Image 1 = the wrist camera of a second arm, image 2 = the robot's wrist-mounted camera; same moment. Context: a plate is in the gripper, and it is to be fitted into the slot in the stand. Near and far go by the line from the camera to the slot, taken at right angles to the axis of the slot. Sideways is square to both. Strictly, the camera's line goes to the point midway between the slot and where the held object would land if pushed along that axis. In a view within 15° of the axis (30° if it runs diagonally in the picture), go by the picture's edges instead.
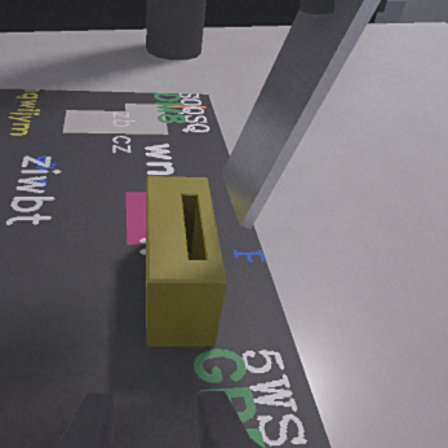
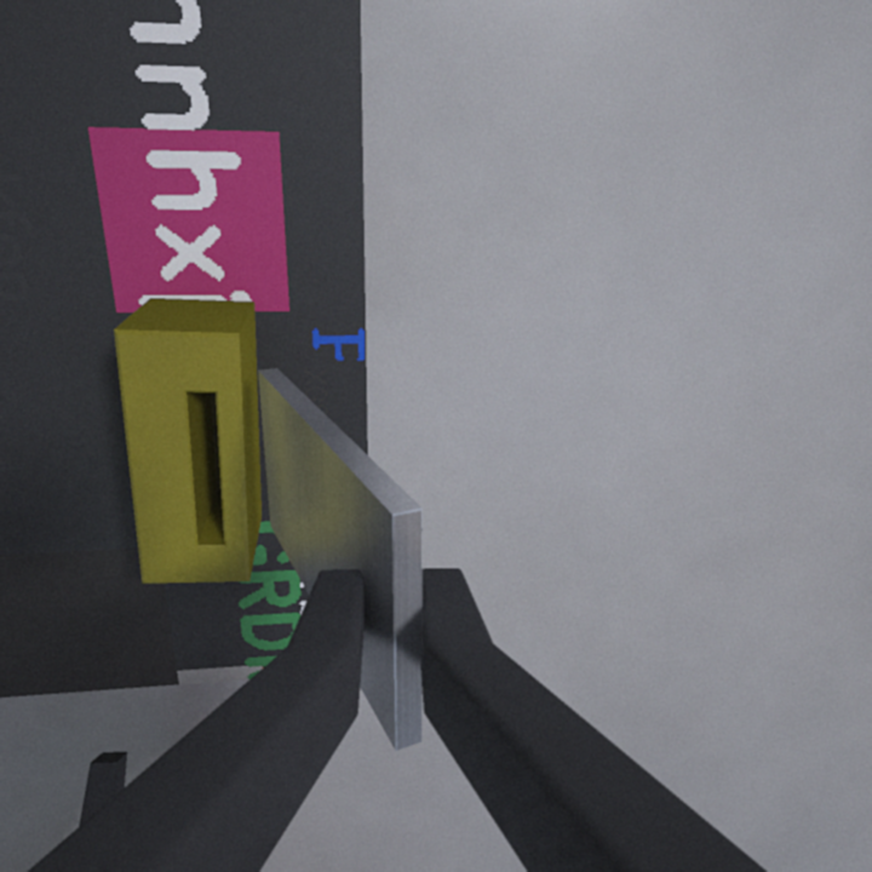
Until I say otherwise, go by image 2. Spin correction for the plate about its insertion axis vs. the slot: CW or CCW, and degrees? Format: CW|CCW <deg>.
CW 2

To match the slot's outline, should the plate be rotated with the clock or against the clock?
with

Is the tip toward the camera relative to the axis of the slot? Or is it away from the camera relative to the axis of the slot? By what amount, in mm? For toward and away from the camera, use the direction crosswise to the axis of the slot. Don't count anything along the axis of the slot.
toward, 13.3 mm

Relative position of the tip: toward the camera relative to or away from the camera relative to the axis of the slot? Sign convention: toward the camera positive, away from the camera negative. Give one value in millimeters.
13.3

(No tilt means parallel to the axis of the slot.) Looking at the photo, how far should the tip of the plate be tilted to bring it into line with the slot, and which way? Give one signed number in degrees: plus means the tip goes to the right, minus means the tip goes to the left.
16°

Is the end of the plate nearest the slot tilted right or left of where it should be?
left

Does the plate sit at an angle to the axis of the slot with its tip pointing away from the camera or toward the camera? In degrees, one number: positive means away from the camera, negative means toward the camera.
9

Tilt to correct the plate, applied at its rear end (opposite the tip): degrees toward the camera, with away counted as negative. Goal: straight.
-9°

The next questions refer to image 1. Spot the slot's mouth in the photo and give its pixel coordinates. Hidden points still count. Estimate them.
(193, 223)

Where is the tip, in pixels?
(234, 200)

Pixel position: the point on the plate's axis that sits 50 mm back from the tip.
(300, 71)

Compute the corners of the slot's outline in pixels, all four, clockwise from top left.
(181, 193), (197, 194), (206, 259), (188, 258)

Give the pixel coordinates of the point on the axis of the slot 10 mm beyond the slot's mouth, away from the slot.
(195, 202)

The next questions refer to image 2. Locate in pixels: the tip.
(273, 449)

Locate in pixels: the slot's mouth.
(206, 473)

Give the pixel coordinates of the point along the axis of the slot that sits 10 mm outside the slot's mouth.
(199, 491)

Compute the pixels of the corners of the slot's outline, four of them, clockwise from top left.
(186, 392), (215, 393), (224, 546), (197, 546)

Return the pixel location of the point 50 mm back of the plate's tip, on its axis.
(340, 542)

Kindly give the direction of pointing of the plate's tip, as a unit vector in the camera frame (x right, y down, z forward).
[-0.43, -0.31, 0.85]

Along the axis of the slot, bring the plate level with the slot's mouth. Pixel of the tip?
(275, 440)

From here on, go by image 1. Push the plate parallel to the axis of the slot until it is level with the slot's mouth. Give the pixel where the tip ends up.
(232, 211)

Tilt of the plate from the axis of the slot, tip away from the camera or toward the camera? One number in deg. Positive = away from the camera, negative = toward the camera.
-7

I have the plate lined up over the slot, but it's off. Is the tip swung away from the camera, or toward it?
Toward the camera.

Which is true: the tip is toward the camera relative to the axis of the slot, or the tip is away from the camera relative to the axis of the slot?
away
